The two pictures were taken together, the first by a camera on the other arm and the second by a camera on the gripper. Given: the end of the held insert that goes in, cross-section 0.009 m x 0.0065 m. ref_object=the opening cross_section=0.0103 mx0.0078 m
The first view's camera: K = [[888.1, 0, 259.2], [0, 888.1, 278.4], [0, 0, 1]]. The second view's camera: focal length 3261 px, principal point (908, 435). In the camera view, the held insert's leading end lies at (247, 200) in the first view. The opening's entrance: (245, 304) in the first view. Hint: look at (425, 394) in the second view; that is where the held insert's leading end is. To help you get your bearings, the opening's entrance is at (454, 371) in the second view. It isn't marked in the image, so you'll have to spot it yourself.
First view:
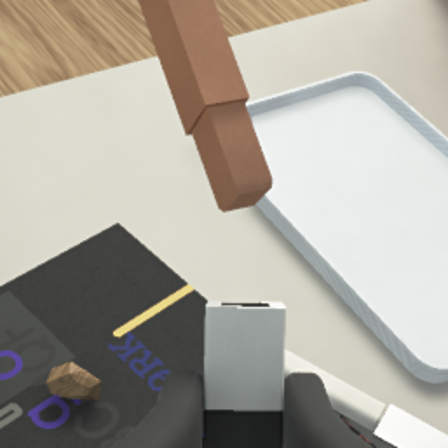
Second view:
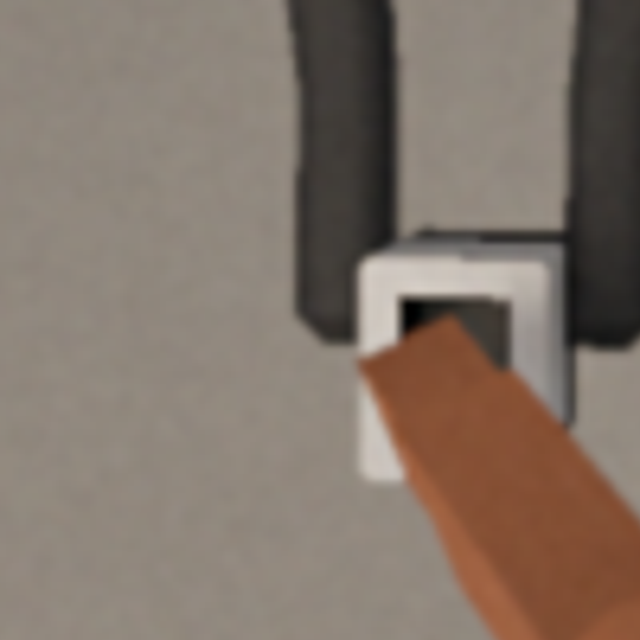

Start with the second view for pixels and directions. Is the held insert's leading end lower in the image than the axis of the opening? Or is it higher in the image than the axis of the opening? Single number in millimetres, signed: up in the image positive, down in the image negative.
0.6

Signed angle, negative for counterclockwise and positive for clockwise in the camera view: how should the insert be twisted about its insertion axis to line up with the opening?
22°

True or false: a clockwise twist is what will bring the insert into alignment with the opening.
True

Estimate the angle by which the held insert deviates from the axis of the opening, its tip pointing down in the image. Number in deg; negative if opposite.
-12

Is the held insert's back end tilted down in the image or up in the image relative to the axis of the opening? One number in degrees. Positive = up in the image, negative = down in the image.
-12

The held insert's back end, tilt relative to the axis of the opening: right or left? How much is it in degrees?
20 degrees right

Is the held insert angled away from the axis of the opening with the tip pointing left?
yes
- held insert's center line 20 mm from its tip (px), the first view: (206, 88)
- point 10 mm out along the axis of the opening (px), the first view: (247, 242)
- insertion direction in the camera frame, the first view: [-0.02, 1.00, 0.03]
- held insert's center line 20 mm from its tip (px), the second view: (509, 508)
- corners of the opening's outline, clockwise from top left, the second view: (395, 293), (512, 296), (511, 448), (395, 446)
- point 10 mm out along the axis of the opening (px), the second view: (436, 390)
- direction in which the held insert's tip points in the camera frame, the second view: [-0.37, -0.33, 0.87]
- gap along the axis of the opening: 16.7 mm
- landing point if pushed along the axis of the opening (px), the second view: (455, 362)
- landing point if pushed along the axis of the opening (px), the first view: (244, 304)
